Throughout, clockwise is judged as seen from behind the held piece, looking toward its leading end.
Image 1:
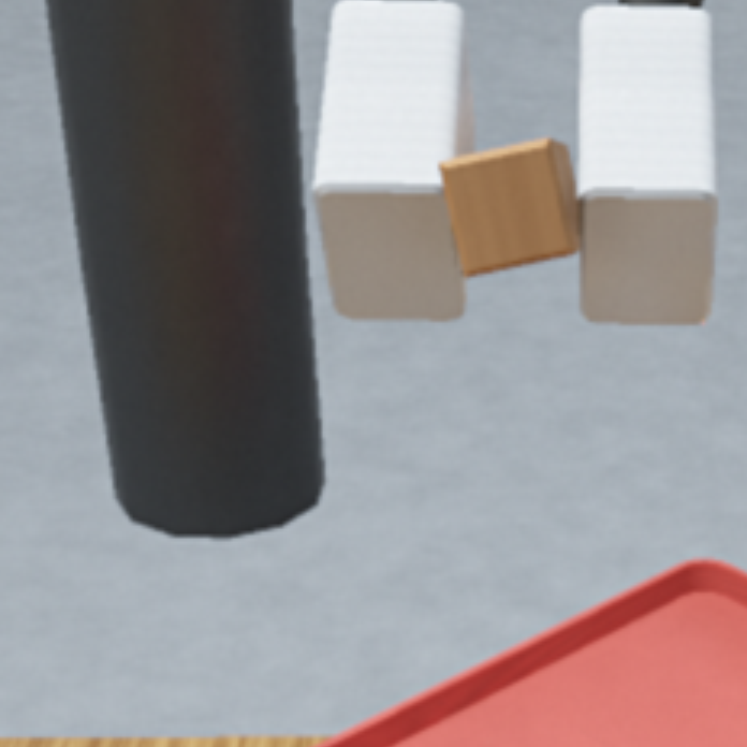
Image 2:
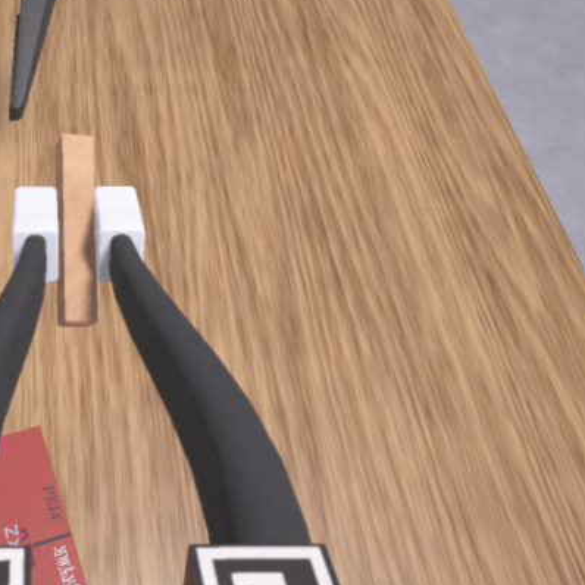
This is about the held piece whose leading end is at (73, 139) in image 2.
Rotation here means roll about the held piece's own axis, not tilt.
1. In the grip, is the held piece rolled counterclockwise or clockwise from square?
Clockwise

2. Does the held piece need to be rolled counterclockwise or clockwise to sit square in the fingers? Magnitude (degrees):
13° counterclockwise

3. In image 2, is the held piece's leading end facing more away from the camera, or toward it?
Away

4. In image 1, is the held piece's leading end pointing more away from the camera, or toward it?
Toward
